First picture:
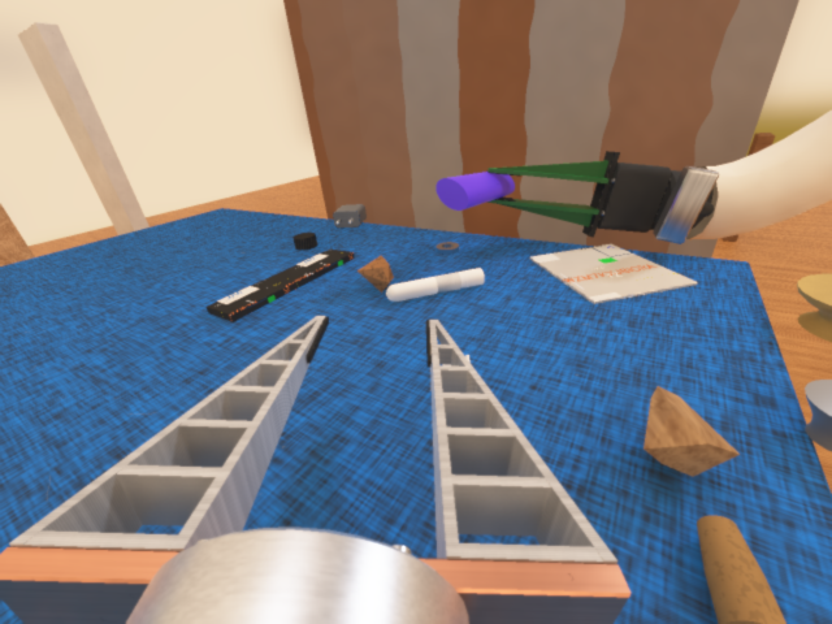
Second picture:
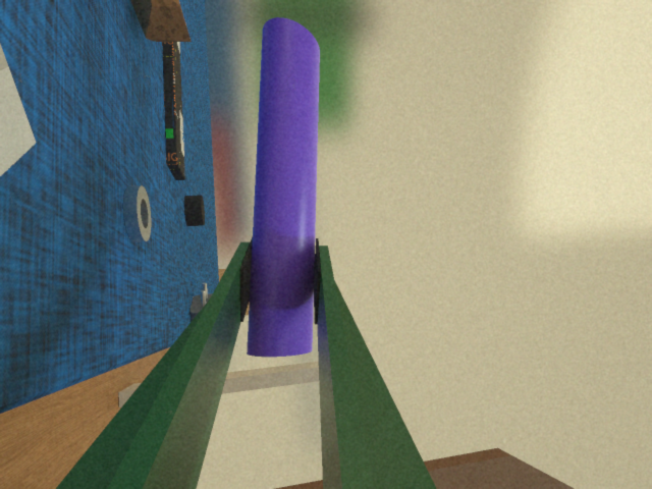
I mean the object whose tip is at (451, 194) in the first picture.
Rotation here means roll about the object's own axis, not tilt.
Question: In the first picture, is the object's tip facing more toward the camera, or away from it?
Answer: Toward
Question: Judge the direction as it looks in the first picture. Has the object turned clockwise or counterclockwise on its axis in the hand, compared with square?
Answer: Clockwise
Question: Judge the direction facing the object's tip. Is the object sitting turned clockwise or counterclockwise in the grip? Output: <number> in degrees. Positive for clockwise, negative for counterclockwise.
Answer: +26
